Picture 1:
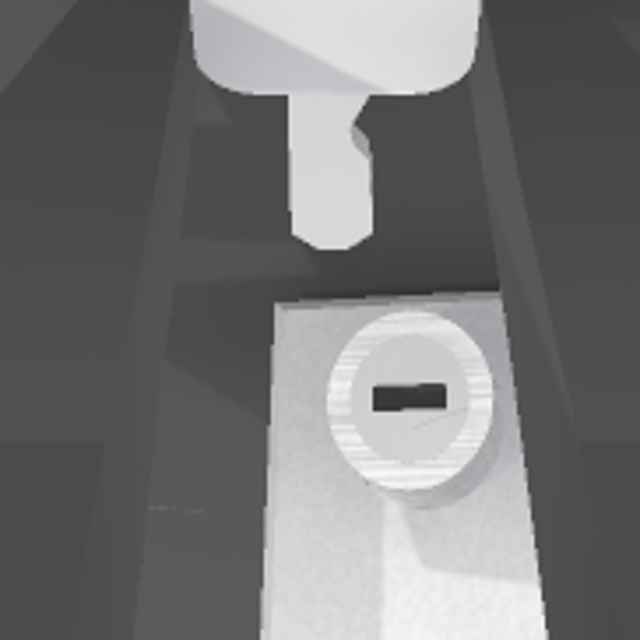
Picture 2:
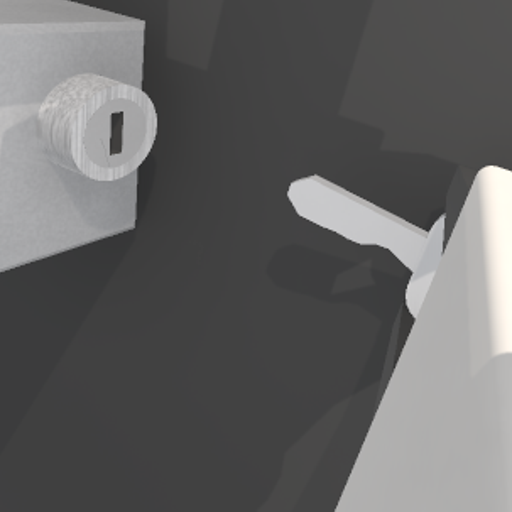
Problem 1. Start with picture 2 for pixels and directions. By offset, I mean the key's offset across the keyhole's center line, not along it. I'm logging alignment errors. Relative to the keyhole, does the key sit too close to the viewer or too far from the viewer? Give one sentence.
It sits too far from the viewer.
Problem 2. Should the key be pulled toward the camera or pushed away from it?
pulled
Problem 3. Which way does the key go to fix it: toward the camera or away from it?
Toward the camera, 3.2 mm.
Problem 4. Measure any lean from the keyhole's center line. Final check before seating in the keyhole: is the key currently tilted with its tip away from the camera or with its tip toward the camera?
It is tilted with its tip 14° toward the camera.
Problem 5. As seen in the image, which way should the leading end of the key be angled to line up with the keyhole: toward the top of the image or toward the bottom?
bottom
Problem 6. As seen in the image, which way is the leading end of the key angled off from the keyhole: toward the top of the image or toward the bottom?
top
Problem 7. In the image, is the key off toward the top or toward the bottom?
Top
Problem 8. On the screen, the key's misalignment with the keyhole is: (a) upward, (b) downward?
(a) upward
